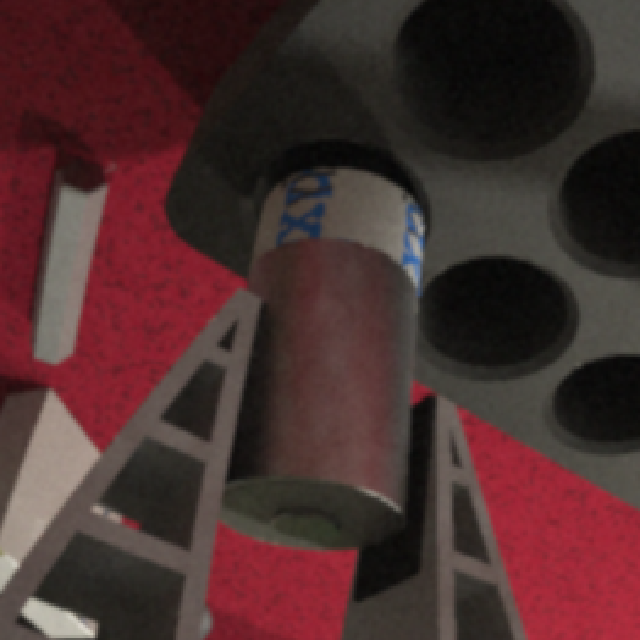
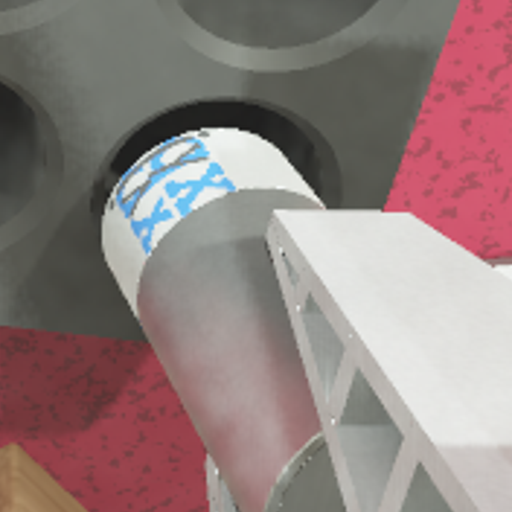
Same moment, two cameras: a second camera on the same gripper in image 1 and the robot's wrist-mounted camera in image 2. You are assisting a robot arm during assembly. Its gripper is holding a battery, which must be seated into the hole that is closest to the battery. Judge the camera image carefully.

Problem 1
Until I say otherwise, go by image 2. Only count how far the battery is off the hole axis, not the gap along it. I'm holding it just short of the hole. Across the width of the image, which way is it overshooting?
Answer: To the left.
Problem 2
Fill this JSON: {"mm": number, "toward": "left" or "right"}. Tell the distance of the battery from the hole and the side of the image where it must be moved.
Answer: {"mm": 2.5, "toward": "right"}
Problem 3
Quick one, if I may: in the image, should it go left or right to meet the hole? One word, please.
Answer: right
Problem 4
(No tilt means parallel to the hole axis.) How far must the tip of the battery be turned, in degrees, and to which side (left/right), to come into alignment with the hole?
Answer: 12.1 degrees, right
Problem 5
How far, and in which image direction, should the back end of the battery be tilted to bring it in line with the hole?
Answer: 12.1° to the left
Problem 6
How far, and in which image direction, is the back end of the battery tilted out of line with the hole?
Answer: 12.1° to the right
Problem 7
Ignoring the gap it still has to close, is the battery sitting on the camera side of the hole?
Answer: Yes
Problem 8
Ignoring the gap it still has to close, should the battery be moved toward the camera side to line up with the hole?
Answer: No
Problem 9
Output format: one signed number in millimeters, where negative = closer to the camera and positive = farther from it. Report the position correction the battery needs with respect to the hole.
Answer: 1.3
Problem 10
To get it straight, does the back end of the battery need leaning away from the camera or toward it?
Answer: Away from the camera
